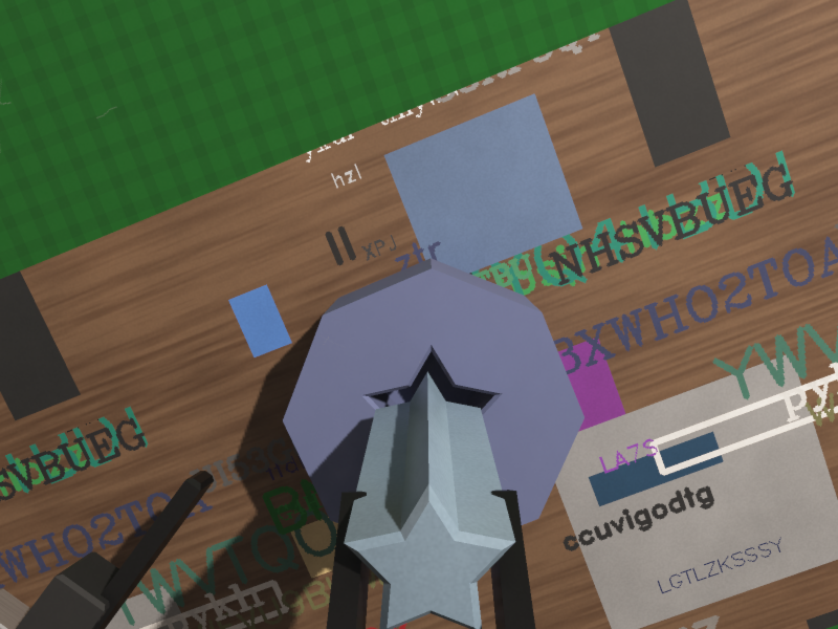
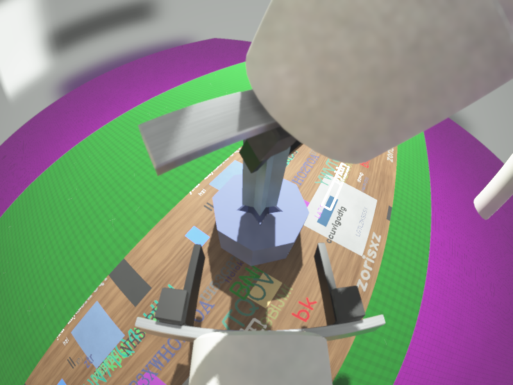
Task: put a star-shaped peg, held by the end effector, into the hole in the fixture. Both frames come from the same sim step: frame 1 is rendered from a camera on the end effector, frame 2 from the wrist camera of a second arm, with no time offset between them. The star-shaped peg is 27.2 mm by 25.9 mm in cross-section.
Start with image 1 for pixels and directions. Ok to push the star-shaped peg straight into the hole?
Yes. It's lined up and straight, so slide it straight in.

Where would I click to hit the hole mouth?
x=431, y=416

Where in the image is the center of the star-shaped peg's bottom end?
x=428, y=423

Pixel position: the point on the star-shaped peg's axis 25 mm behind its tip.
x=428, y=459

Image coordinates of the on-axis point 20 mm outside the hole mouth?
x=432, y=442

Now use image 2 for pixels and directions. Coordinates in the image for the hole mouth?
x=259, y=204

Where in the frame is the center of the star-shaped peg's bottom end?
x=259, y=201

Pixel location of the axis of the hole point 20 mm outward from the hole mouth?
x=261, y=189

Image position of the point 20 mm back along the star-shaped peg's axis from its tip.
x=261, y=184

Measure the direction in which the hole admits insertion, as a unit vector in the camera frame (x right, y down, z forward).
[-0.06, 0.63, 0.77]

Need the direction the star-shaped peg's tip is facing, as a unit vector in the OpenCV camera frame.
[-0.06, 0.63, 0.77]

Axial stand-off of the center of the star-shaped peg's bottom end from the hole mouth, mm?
5 mm

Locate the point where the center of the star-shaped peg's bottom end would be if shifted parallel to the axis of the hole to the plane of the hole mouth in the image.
x=258, y=205

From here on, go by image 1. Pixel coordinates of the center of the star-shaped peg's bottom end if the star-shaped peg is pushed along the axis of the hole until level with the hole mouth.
x=428, y=417

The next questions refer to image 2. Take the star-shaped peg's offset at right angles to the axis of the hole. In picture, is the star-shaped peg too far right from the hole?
No
